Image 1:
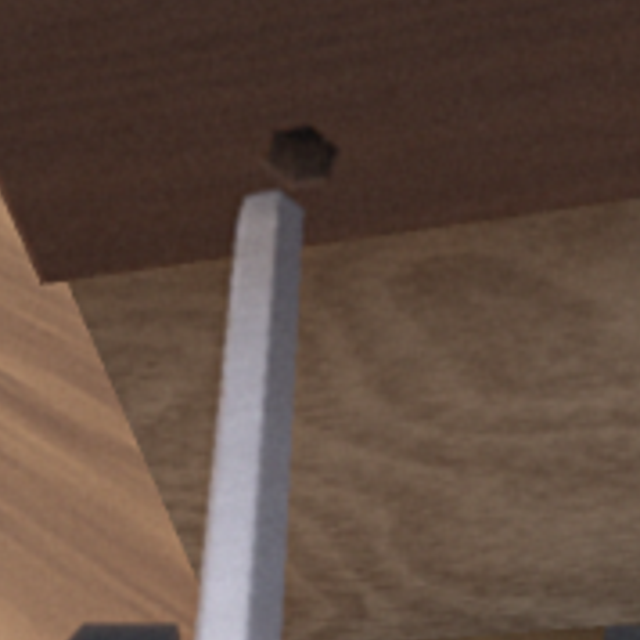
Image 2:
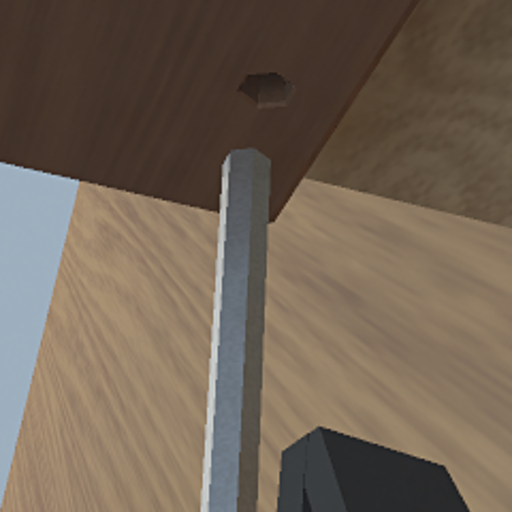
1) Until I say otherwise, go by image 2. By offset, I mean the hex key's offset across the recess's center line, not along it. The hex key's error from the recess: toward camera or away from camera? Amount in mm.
Away from camera, 1 mm.

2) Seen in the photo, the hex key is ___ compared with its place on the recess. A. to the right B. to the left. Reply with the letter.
B

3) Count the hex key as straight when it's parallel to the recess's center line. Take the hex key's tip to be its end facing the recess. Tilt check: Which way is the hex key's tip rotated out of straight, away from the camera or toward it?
The tip is rotated 3° away from the camera.

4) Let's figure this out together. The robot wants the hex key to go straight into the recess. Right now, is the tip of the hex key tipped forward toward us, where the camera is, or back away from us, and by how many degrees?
Back away from us, 3 degrees.

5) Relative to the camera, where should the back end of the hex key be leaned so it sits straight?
Away from the camera
